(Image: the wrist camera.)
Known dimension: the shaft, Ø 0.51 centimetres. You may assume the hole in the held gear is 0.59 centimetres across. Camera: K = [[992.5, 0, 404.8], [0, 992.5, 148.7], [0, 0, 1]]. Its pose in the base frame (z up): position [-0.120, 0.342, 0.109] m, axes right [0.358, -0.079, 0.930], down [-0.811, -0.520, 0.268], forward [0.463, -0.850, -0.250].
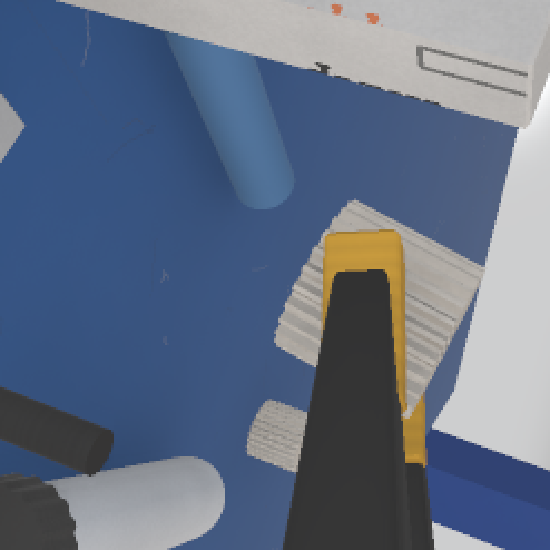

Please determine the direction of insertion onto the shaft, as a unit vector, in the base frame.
[0.00, 0.00, -1.00]

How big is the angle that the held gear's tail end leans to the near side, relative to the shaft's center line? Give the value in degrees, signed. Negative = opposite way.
-8

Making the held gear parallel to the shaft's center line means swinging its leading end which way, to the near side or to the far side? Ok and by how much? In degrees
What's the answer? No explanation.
far side, 8°

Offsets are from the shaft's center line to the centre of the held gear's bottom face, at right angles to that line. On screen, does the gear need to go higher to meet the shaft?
No

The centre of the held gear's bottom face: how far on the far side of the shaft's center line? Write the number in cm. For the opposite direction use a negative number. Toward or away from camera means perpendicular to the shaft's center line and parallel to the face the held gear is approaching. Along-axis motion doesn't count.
+1.3

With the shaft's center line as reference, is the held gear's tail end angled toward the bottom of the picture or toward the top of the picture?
down

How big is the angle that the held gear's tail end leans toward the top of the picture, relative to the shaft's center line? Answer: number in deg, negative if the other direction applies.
-9

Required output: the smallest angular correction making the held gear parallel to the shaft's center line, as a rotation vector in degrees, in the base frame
[-10, 7, 0]

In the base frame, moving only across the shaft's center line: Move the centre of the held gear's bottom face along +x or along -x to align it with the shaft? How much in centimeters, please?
-x, 2.9 cm

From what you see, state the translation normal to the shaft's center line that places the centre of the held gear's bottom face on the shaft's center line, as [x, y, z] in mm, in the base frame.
[-29.3, 6.4, 0.0]
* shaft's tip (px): (99, 452)
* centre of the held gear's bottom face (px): (317, 272)
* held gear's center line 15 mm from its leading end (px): (424, 330)
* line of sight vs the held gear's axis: 80°
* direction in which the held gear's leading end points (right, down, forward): [-0.88, -0.45, 0.15]
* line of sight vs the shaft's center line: 65°
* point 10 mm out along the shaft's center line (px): (181, 485)
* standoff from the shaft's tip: 1.2 cm
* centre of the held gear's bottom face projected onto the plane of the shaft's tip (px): (233, 244)
